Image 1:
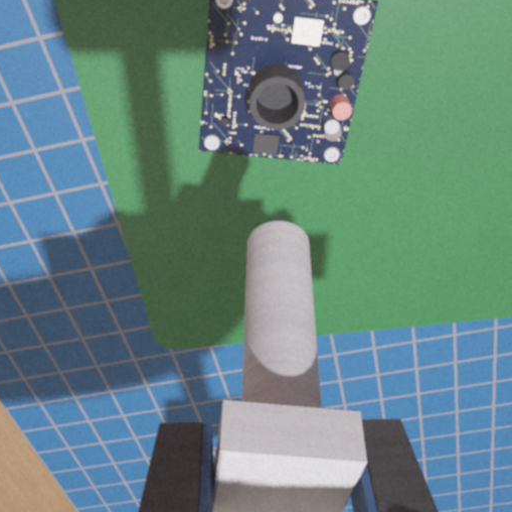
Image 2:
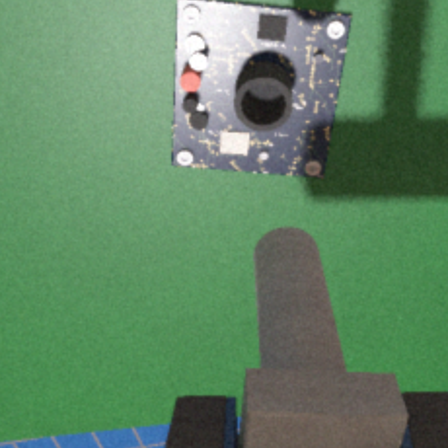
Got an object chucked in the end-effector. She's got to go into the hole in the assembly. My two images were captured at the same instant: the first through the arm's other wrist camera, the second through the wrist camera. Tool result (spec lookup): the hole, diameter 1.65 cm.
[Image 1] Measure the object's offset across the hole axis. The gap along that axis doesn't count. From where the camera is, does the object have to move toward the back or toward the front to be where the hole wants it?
front
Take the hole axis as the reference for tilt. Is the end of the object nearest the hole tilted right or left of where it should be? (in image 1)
right
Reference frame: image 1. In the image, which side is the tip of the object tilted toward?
Right
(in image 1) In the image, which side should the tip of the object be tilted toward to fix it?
Left
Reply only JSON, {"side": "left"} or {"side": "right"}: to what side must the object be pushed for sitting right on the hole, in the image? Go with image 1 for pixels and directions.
{"side": "right"}
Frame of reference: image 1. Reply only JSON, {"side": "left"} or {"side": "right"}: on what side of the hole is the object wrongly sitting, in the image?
{"side": "left"}
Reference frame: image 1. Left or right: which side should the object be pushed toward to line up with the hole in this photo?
right
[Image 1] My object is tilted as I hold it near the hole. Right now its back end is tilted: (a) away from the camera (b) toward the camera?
a
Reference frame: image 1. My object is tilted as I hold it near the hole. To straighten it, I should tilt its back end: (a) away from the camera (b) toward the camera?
b
